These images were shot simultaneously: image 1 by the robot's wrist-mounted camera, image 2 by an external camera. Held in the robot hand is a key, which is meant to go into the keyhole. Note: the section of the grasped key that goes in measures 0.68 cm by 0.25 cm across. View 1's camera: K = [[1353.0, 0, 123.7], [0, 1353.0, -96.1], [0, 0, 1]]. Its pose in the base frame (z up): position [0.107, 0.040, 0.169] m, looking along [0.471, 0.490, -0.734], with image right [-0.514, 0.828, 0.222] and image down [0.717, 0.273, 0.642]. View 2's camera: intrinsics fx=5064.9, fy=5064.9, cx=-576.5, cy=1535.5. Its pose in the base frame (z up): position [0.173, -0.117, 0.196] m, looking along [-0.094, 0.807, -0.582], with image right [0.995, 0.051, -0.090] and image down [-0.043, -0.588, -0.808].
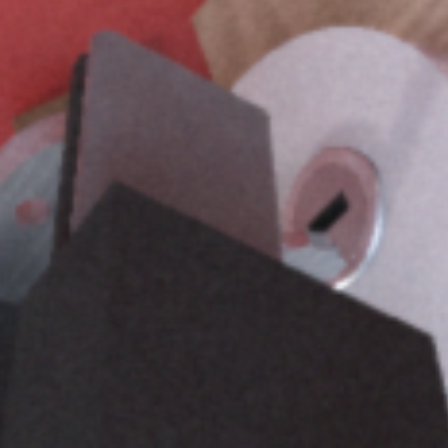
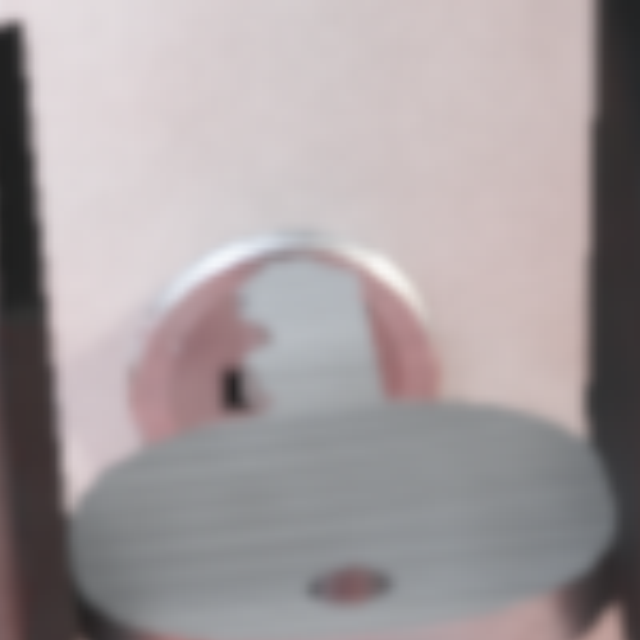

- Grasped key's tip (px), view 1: (336, 262)
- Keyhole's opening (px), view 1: (328, 216)
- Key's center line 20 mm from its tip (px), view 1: (197, 234)
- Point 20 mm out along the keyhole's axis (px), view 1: (194, 186)
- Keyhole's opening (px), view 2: (285, 387)
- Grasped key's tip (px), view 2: (290, 282)
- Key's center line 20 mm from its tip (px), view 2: (318, 435)
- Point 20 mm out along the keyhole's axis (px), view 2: (312, 543)
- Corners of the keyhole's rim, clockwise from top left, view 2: (220, 367), (350, 360), (349, 406), (220, 414)
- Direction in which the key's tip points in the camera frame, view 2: [0.07, -0.59, 0.81]
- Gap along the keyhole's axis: 2 mm
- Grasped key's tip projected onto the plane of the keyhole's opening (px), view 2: (288, 270)
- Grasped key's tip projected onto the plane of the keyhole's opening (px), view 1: (347, 265)
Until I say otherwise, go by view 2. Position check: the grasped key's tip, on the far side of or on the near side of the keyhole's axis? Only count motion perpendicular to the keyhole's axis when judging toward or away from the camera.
Near side
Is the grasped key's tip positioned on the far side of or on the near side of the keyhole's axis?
Near side
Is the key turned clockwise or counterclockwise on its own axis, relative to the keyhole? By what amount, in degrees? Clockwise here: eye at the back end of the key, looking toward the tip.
Counterclockwise, 4°
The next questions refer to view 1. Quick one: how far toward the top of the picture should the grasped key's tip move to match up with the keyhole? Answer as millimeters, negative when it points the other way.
+5
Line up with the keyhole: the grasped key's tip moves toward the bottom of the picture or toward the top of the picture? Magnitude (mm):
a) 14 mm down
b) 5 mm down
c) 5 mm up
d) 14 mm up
c
